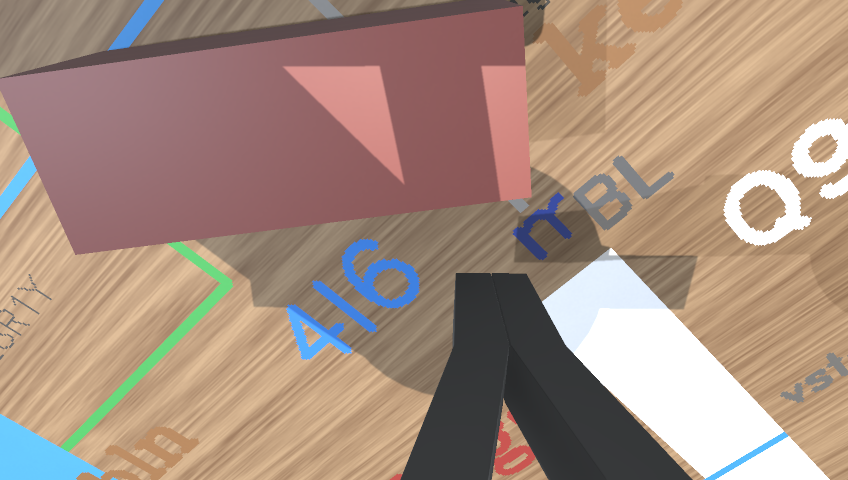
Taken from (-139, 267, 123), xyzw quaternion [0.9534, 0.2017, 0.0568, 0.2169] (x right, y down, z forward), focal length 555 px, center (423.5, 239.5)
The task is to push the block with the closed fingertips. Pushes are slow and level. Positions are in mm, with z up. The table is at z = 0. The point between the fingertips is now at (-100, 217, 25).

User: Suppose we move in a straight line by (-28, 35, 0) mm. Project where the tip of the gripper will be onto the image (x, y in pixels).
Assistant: (439, 86)

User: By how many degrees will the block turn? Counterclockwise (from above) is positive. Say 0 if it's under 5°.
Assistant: 29
